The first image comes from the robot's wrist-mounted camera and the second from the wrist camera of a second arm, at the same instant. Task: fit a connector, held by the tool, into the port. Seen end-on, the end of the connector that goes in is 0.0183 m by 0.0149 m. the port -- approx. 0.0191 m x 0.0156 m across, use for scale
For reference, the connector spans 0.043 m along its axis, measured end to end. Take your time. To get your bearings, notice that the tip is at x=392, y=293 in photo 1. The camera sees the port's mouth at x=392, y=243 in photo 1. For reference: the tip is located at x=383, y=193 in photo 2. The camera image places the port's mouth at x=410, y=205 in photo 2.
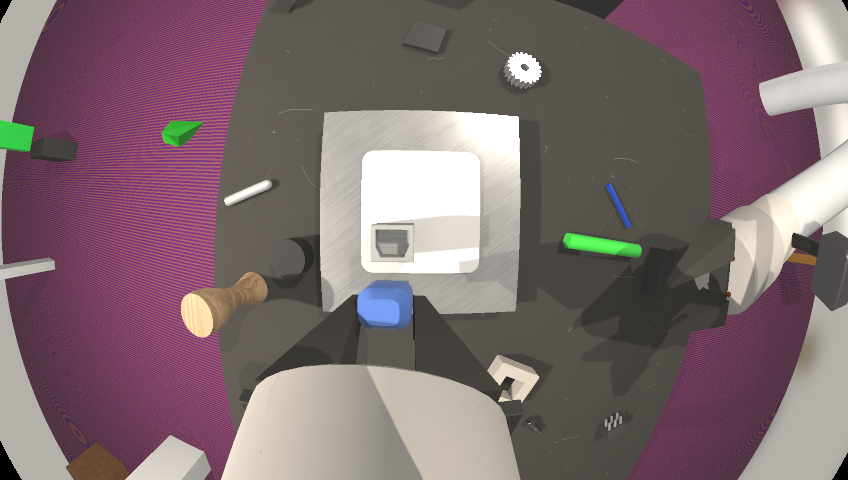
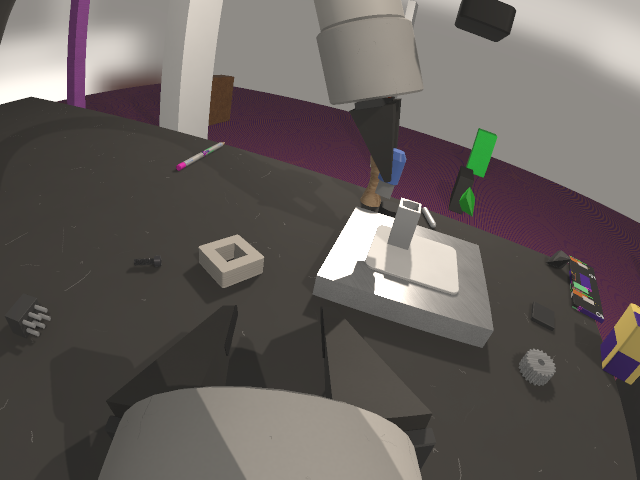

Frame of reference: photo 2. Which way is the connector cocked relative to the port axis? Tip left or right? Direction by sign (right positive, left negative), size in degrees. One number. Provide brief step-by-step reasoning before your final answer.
Tip at x=383, y=193
30 mm back along its center line: x=393, y=164
If it were straight, that would be at x=391, y=163
The difference has a component of 2.2 px right
At about 1.11 px/mm, that's 2.2 / 1.11 = 2.0 mm
Its back end leans asin(2.0 / 30) = 4° that way, so its tip points left
Final answer: -4
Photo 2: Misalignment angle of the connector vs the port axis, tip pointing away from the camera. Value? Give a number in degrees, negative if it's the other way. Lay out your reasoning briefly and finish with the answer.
If it were straight, the connector would be seen about 69° from end-on
It's seen about 71° from end-on
Its back end leans 71 - 69 = 2° away from the camera, so its tip points toward the camera
Final answer: -2
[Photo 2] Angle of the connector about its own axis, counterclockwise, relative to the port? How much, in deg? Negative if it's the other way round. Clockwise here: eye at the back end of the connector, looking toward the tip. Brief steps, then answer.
Across its tip, its midline runs from x=375, y=190 to x=390, y=196
Matched to the port, that would run from x=375, y=190 to x=390, y=196
So it's rolled about 0°
Final answer: 0
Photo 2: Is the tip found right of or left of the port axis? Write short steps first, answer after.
Tip at x=383, y=193, port at x=410, y=205
Gap along the axis ≈ 3.0 mm
Pushed straight in, it lands at x=382, y=196
Its miss has a component of 29.6 px left
Scale that way ≈ 1.07 px/mm
Offset = 29.6 / 1.07 = 27.7 mm
Final answer: left
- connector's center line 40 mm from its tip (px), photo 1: x=383, y=311
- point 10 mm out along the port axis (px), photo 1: x=390, y=245
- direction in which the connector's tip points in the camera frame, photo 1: [-0.01, 0.01, 1.00]
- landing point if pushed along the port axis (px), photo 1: x=393, y=291
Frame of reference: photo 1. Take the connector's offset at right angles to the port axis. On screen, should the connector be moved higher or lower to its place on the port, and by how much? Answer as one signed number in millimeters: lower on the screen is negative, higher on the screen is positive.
+27.7 mm
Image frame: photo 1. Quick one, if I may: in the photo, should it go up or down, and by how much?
Up, 27.7 mm
